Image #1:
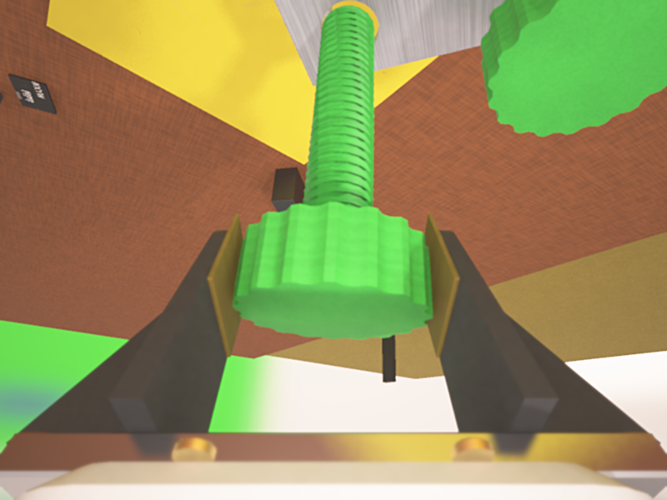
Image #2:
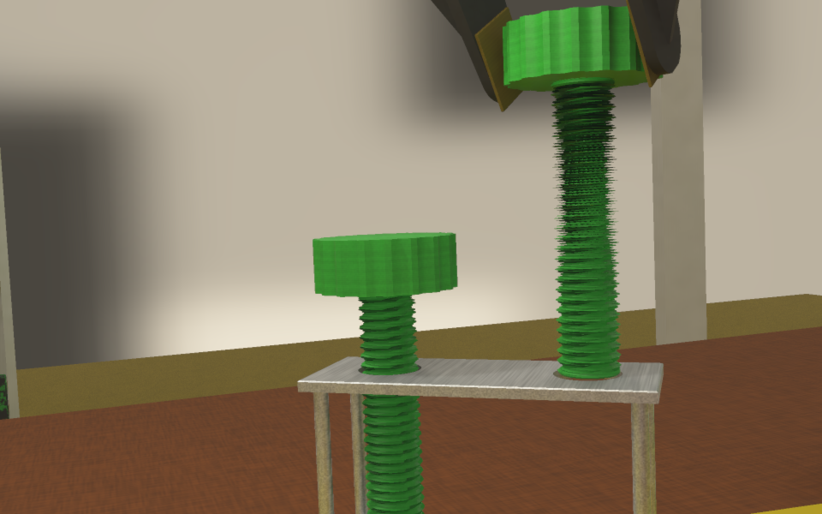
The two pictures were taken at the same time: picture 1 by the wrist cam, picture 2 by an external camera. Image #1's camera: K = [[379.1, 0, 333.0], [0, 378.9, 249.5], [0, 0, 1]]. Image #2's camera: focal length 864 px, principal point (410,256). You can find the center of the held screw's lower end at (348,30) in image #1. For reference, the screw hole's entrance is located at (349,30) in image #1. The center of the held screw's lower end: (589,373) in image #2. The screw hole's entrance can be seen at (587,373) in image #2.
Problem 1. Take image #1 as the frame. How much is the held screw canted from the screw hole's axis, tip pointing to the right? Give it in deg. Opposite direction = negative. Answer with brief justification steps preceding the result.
Tip at (348,30)
50 mm back along its center line: (342,134)
If it were straight, that would be at (342,134)
The difference has a component of 0.7 px to the left
At about 3.22 px/mm, that's 0.7 / 3.22 = 0.2 mm
Its back end leans asin(0.2 / 50) = 0° that way
Final answer: 0
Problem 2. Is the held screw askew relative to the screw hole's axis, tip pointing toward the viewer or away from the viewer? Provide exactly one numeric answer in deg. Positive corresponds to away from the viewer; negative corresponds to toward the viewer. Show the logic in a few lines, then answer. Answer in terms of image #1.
If it were straight, the held screw would be seen about 34° from end-on
It's seen about 34° from end-on
Its back end leans 34 - 34 = 0°
Final answer: 0
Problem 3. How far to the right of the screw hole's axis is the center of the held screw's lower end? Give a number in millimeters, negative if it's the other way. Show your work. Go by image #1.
Tip at (348,30), screw hole at (349,30)
Gap along the axis ≈ 0.2 mm
Pushed straight in, it lands at (348,30)
Its miss has a component of 1.5 px to the left
Scale that way ≈ 2.71 px/mm
Offset = 1.5 / 2.71 = 0.6 mm
Final answer: -0.6
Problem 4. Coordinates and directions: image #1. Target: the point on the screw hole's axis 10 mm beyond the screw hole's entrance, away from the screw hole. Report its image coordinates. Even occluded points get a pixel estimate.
(348,48)
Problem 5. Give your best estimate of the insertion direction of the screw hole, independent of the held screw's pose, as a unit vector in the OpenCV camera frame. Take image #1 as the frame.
[0.05, -0.90, 0.44]
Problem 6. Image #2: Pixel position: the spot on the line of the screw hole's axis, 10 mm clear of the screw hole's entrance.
(586,342)
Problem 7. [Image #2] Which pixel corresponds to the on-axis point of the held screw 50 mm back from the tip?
(585,213)
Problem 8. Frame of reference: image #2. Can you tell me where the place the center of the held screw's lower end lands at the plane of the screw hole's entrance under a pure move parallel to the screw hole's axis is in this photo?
(589,373)
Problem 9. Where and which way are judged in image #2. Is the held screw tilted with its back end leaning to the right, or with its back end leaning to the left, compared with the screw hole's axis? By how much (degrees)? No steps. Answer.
0°
